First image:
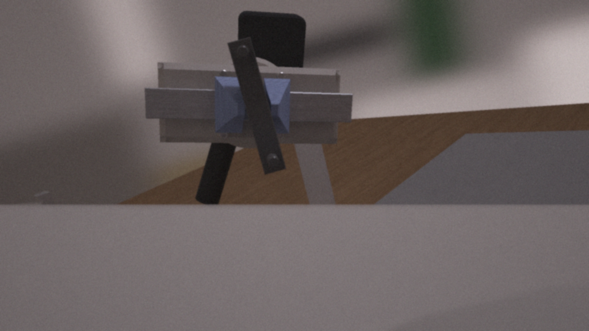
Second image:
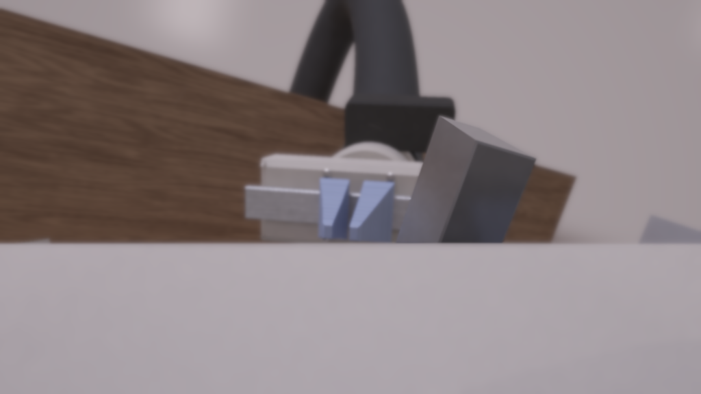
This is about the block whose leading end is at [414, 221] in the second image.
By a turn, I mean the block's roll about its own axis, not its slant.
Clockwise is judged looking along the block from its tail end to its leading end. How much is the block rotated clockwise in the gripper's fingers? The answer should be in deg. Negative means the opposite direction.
16
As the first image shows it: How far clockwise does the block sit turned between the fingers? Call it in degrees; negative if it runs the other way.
-16
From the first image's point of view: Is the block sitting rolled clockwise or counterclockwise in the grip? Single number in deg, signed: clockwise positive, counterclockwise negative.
-16
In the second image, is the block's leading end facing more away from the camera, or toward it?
Away
